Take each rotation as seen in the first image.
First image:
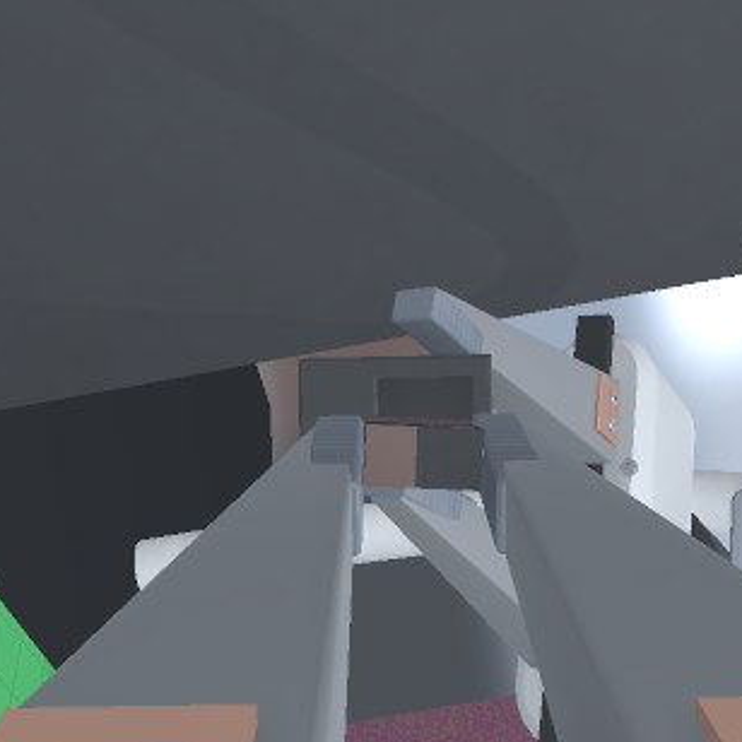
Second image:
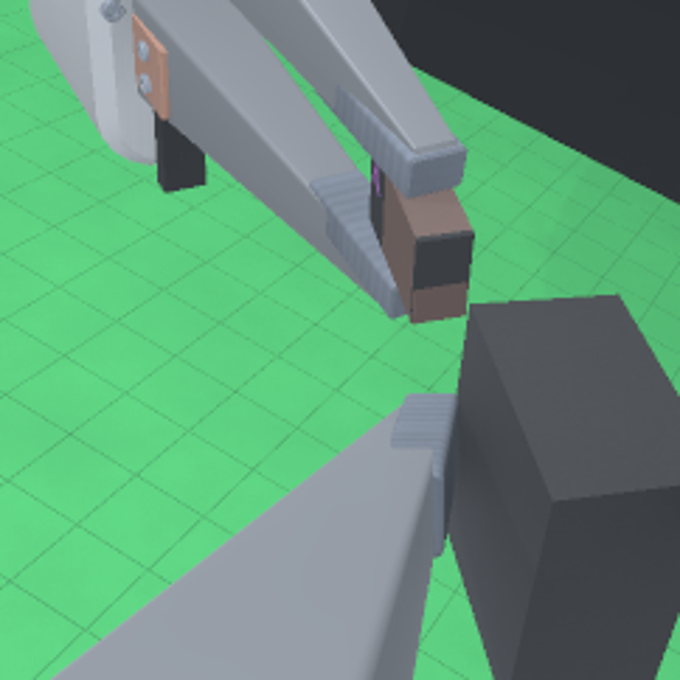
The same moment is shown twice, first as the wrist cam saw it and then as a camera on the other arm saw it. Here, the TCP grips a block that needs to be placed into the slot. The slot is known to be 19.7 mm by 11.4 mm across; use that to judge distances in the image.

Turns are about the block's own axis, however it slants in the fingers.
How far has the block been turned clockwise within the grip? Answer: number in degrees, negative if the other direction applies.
+4
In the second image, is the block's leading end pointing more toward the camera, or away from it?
Toward
